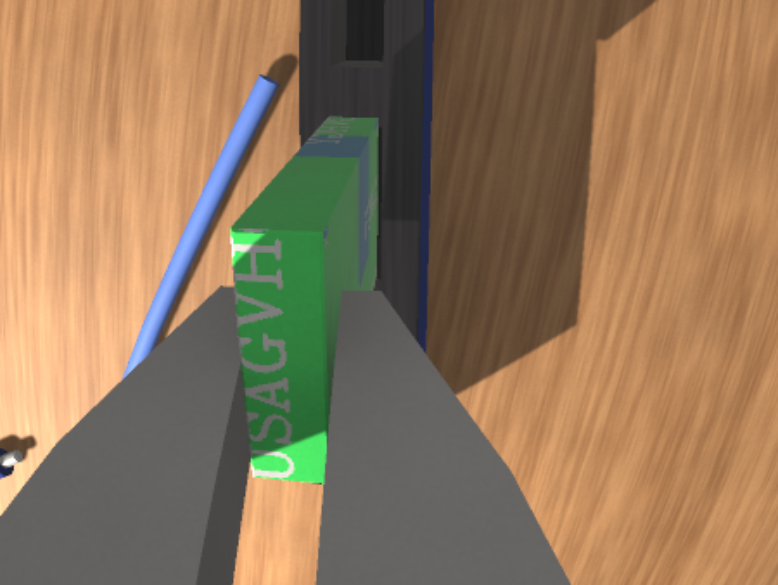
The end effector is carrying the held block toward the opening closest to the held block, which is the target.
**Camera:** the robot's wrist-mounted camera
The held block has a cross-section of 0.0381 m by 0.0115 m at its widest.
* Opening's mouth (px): [355, 204]
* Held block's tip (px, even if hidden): [353, 197]
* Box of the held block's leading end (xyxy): [330, 118, 376, 271]
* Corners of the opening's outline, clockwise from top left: [330, 126], [382, 127], [381, 279], [331, 277]
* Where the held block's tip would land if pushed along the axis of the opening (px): [357, 187]
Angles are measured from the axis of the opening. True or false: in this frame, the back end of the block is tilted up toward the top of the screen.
False
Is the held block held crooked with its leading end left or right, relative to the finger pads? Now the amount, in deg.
Right, 3 degrees
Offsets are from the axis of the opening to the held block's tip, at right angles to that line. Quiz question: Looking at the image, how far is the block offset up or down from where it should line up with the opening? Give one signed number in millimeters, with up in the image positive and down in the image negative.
+4.4 mm
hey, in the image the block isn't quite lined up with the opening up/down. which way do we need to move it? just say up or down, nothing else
down
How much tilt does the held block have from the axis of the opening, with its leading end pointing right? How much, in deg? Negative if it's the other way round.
1
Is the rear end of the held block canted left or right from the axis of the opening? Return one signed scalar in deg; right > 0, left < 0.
-1
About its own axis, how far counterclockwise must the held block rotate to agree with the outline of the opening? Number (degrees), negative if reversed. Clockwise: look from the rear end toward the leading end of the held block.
0
